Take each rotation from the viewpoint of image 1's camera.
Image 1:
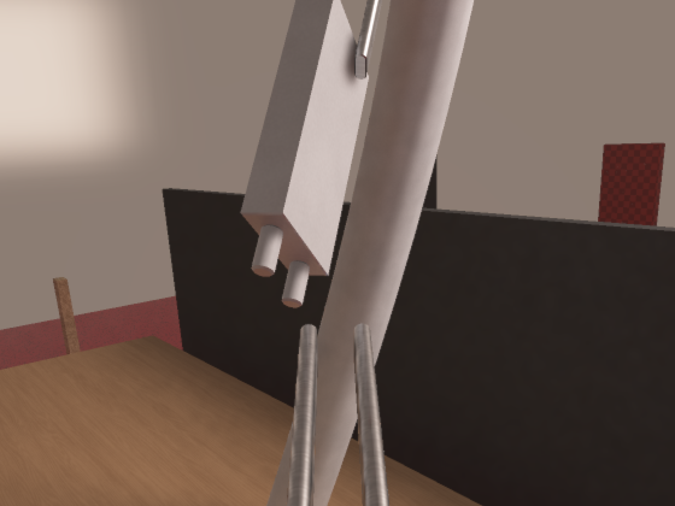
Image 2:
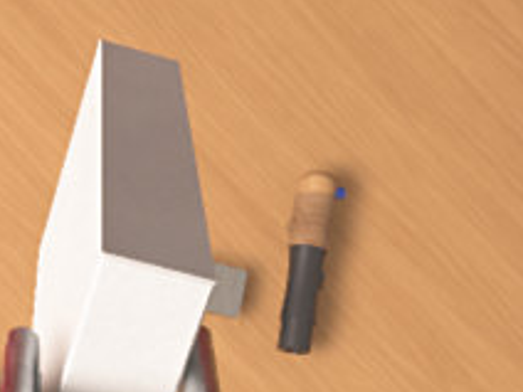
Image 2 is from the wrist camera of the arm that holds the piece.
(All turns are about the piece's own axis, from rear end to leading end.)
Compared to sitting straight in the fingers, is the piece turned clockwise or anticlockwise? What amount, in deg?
17° anticlockwise
